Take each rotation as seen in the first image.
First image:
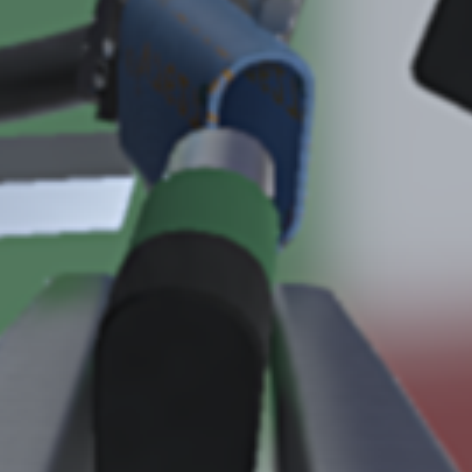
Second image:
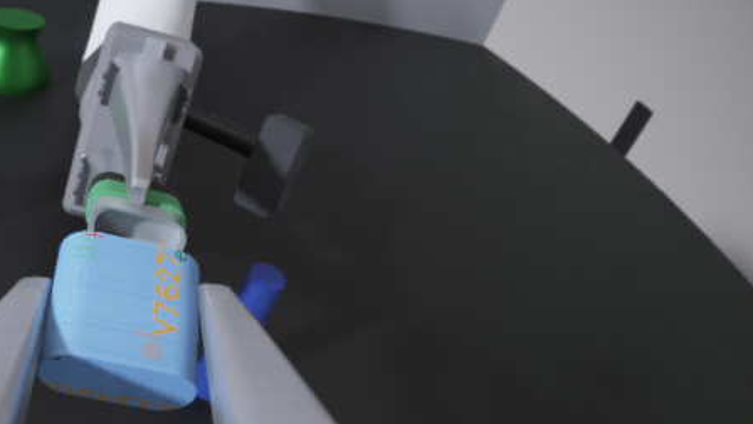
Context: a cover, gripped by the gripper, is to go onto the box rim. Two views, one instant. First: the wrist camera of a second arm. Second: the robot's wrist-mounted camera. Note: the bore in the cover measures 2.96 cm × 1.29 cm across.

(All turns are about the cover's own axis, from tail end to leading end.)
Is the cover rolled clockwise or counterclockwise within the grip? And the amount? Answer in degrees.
counterclockwise, 13°
